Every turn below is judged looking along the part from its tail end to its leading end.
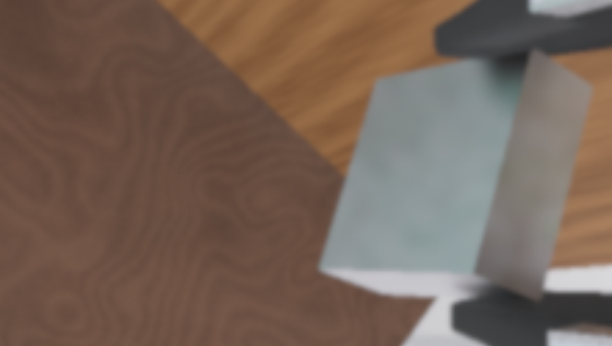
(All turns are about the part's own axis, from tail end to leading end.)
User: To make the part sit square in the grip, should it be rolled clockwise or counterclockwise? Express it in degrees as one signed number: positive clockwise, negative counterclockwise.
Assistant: -24
